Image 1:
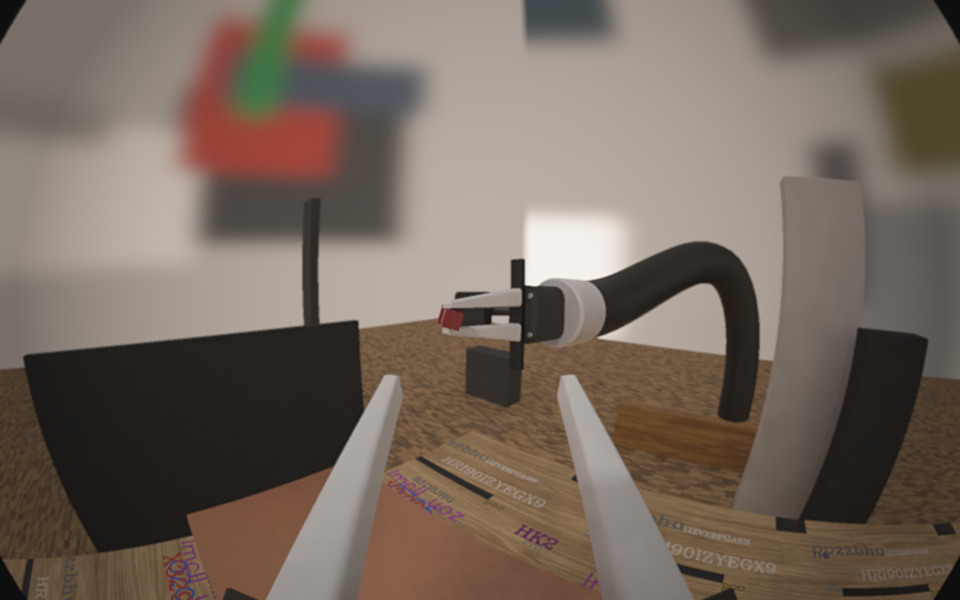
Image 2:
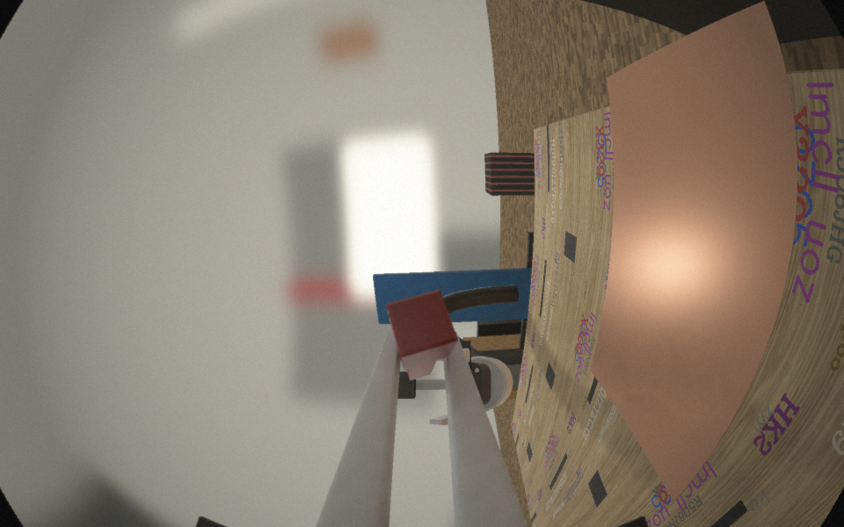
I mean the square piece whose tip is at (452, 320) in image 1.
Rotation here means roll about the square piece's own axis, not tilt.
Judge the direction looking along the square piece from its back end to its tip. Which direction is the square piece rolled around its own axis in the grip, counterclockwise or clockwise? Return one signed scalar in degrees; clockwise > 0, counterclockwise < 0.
-17
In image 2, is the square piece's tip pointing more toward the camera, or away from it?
away
